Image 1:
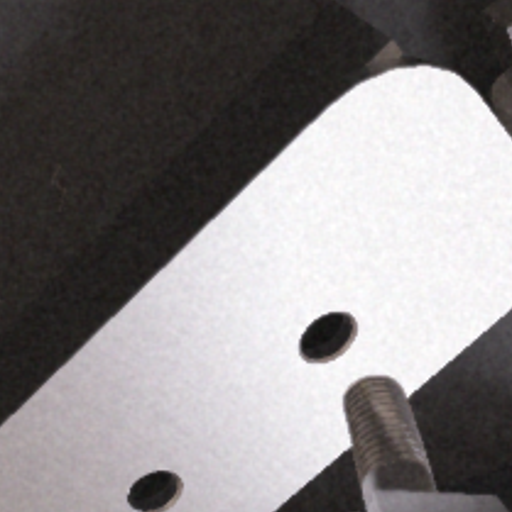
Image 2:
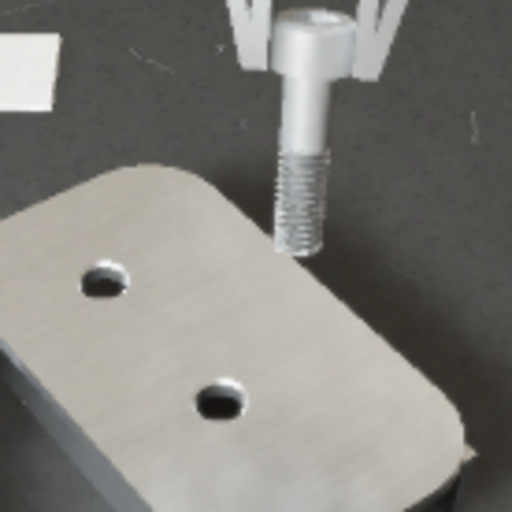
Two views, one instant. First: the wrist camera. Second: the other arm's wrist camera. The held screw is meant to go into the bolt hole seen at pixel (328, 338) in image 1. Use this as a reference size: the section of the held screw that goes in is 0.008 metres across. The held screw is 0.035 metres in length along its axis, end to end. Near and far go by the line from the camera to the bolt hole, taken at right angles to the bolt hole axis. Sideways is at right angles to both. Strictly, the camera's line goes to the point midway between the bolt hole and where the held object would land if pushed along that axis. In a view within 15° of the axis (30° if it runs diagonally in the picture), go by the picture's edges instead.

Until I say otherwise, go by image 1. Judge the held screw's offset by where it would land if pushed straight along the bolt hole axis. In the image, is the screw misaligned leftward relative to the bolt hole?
Yes
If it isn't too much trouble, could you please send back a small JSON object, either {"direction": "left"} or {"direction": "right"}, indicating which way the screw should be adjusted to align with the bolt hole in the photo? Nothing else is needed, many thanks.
{"direction": "right"}
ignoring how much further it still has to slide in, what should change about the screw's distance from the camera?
make it farther
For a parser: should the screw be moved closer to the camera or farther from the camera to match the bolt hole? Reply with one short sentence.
It should be moved farther from the camera.
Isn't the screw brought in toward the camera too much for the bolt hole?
Yes
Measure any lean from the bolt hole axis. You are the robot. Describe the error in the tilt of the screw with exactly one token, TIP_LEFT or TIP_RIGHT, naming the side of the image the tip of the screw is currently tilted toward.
TIP_RIGHT
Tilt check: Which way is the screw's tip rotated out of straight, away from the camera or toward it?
The tip is rotated 13° away from the camera.
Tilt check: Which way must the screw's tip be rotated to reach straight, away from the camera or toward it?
The tip must be rotated 13° toward the camera.
